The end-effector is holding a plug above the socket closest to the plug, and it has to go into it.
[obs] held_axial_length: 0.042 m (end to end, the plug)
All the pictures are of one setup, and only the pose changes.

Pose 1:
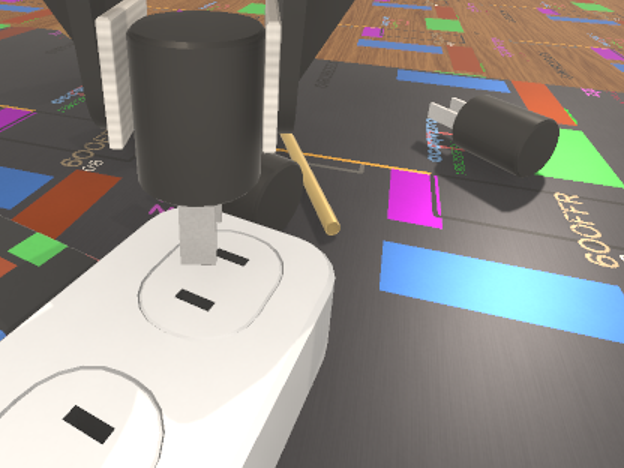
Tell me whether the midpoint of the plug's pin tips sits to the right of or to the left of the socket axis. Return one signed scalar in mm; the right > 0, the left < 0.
-1.9
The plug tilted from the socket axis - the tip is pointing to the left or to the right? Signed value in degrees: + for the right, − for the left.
-0.2
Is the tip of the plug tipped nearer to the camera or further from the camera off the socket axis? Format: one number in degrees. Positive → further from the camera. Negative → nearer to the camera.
-0.2
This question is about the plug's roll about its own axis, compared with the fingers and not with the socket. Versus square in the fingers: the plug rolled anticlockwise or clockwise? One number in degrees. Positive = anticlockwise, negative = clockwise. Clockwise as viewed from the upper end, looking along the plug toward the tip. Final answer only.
0.0
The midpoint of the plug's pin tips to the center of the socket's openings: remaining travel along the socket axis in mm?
4.2 mm

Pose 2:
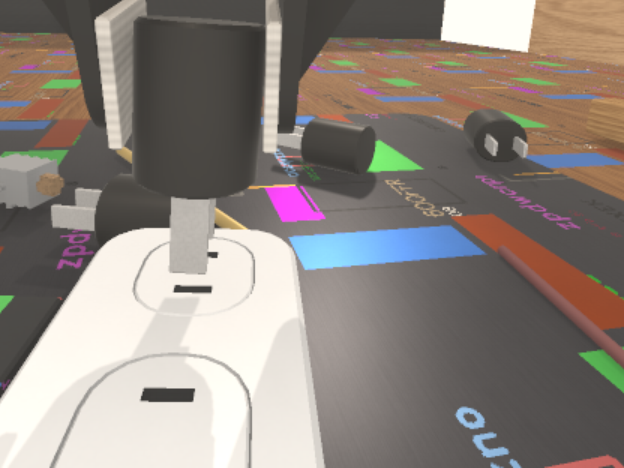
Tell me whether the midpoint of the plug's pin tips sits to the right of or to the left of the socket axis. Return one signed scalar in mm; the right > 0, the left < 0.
-0.8
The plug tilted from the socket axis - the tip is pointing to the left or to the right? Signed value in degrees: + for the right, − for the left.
-2.5
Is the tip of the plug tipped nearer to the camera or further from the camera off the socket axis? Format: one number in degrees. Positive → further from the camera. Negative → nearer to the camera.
0.0
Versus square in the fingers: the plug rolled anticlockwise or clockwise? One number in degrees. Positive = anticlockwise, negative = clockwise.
0.0
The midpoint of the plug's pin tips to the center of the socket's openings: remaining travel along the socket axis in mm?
7.5 mm

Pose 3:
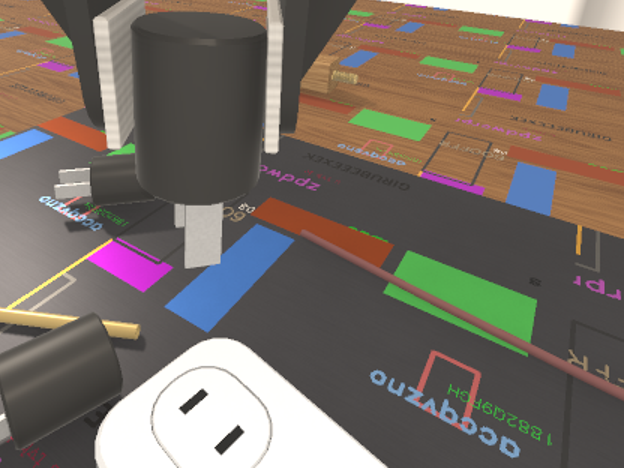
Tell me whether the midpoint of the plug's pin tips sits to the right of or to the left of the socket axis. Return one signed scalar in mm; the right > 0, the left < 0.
-1.8
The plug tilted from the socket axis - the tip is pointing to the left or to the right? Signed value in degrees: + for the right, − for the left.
-2.8
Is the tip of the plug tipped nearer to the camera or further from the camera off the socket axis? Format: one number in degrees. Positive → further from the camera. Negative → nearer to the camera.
-2.2
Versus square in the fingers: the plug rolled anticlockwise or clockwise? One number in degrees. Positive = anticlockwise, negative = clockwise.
17.2
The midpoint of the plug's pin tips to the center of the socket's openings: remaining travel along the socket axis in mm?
48.9 mm

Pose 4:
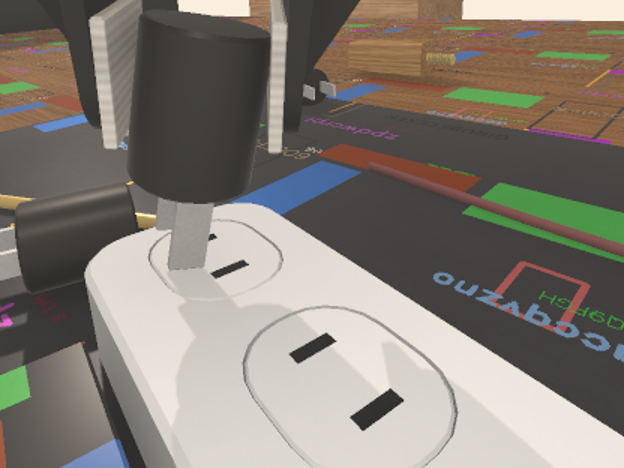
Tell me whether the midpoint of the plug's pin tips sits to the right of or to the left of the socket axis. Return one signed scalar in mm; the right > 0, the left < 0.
-6.7
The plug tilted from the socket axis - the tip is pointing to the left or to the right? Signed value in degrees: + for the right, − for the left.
-12.6
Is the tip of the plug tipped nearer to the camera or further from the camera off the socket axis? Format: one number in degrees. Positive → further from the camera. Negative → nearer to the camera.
4.3
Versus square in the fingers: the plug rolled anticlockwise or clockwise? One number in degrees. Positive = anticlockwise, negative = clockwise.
21.4
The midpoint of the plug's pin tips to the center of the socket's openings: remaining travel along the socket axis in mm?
4.3 mm
